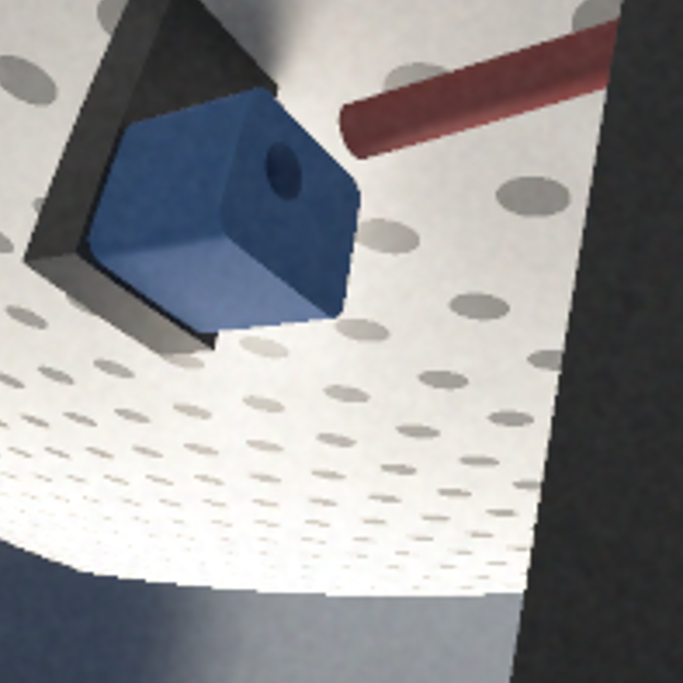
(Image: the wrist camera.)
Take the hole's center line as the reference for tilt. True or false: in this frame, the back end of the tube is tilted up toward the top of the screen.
True

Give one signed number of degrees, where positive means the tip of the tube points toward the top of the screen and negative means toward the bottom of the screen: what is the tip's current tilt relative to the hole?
-2

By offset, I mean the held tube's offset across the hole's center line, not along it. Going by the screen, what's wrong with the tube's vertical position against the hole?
It's high

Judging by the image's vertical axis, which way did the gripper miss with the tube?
Up

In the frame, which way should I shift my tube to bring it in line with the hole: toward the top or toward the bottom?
bottom

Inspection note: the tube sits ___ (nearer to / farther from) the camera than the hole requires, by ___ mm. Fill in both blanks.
Farther from, 3.3 mm

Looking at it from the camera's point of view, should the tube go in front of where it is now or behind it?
front

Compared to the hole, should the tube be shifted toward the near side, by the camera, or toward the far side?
Toward the near side, 3.3 mm.

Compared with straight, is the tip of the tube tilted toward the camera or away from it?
The tip is tilted 3° toward the camera.
